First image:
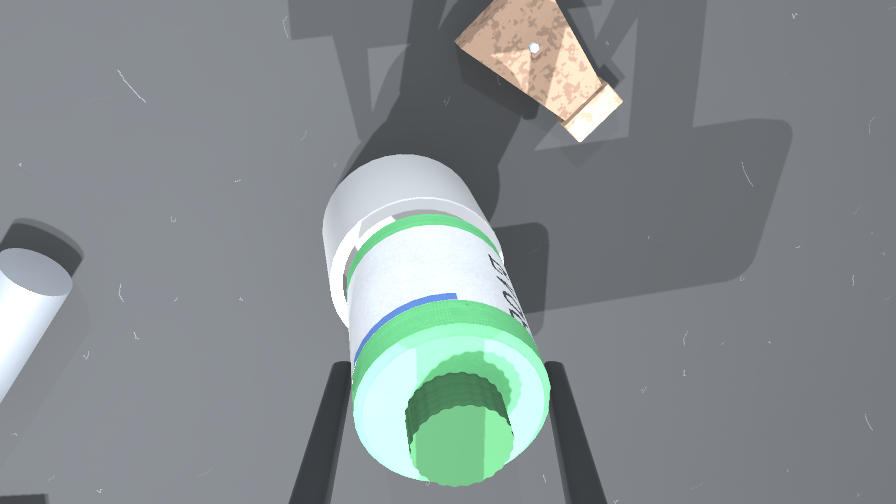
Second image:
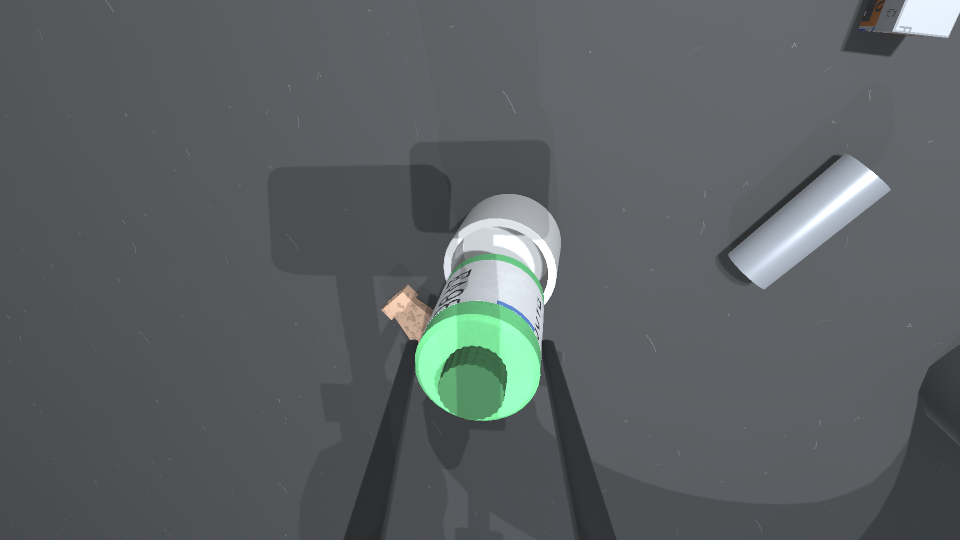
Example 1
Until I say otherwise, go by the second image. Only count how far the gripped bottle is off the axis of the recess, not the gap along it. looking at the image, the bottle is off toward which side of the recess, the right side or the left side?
the right side
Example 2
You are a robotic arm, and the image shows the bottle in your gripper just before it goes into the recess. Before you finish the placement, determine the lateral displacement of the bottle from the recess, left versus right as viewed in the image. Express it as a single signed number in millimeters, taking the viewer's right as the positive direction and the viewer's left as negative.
+2.2 mm
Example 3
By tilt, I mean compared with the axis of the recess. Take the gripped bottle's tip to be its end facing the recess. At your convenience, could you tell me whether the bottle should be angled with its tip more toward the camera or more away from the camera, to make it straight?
Toward
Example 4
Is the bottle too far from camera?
Yes
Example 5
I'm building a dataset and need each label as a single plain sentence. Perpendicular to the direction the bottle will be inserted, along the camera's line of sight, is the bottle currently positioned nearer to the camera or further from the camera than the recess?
It is positioned further from the camera.
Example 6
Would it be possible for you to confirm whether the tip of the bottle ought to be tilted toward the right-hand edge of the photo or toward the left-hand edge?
It ought to be tilted toward the right-hand edge.
